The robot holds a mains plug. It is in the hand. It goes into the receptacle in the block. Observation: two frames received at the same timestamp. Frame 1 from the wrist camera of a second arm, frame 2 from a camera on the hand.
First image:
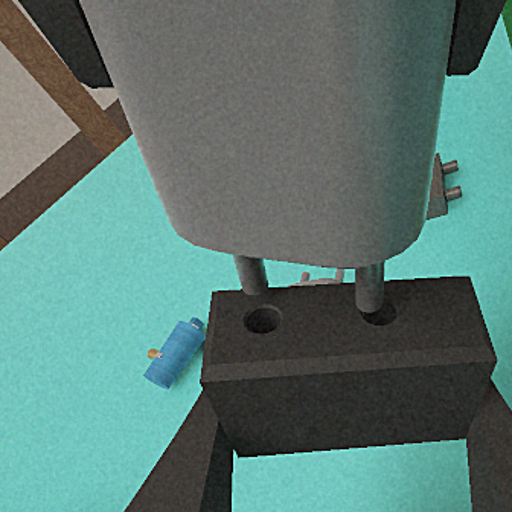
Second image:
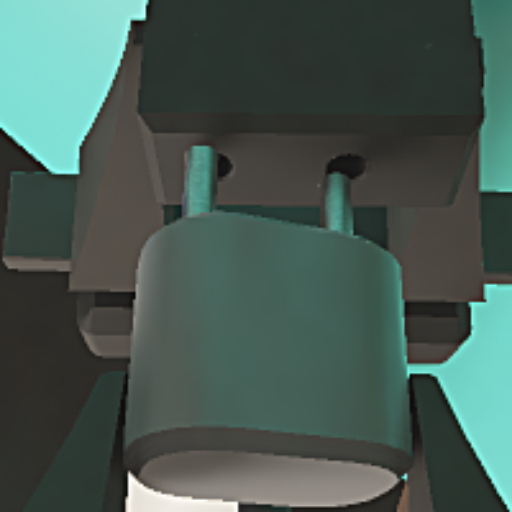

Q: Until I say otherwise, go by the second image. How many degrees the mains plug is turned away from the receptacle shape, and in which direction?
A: 16° clockwise
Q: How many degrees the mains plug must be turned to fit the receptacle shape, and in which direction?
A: 16° counterclockwise
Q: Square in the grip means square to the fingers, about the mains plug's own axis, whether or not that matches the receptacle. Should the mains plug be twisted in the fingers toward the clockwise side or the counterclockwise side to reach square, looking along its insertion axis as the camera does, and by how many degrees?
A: the counterclockwise side, 16 degrees
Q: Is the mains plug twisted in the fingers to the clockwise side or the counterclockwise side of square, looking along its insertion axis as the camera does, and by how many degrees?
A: the clockwise side, 16 degrees
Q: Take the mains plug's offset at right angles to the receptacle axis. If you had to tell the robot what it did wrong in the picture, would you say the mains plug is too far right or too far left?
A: I'd say it's too far left.
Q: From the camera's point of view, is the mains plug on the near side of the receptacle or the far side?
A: The near side.
